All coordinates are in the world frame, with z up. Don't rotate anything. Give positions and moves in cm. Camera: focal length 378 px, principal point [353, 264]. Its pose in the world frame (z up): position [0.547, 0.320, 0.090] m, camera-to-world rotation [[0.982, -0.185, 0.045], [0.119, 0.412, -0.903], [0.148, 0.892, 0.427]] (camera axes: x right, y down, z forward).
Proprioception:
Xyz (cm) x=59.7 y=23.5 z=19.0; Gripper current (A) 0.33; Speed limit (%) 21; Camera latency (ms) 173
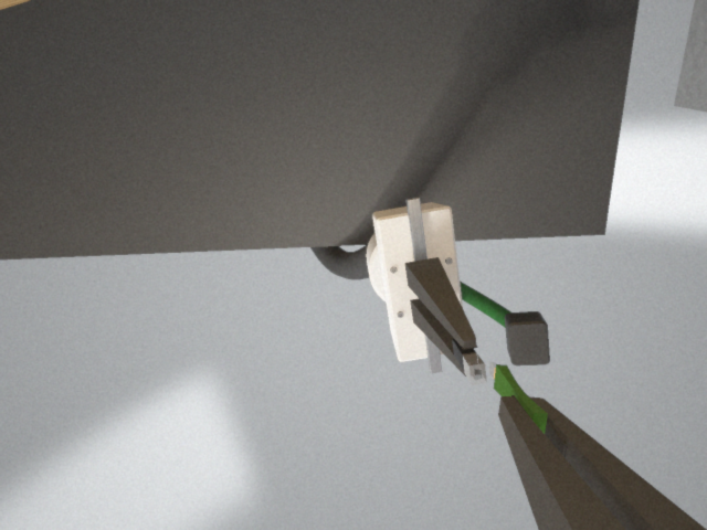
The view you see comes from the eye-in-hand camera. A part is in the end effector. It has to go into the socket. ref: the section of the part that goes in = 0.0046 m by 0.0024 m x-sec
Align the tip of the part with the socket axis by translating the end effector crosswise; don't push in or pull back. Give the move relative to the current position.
x=-0.5 y=0.0 z=0.4
